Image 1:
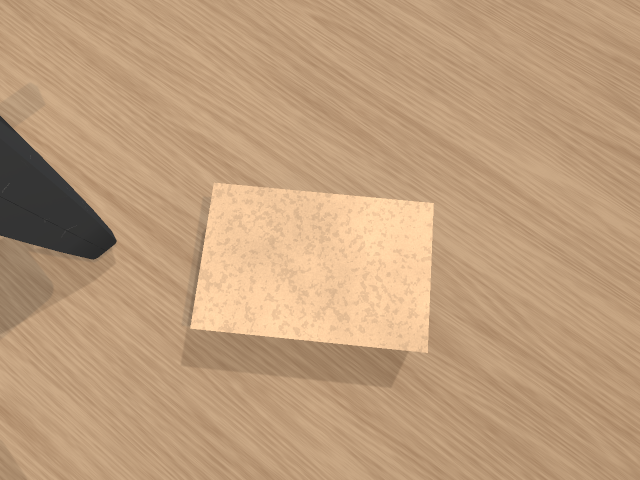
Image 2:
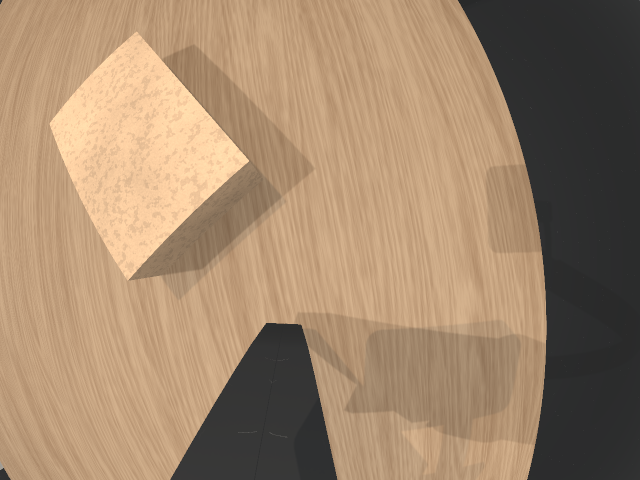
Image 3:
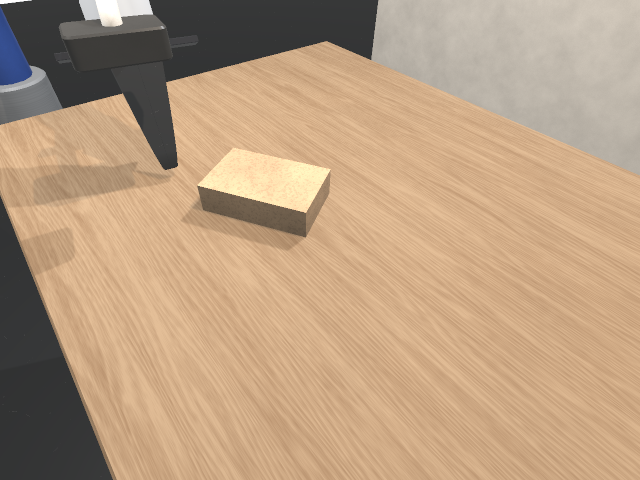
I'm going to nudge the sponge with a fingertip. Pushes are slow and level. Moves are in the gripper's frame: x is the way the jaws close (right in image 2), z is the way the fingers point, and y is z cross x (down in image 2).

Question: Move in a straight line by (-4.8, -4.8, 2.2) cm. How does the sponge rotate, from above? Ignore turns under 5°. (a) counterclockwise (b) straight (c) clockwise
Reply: b

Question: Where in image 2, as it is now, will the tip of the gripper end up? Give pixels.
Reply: (182, 205)

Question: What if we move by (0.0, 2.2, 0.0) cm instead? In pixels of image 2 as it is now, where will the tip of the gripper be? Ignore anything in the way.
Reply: (285, 363)

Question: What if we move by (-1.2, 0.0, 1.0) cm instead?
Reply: (260, 313)
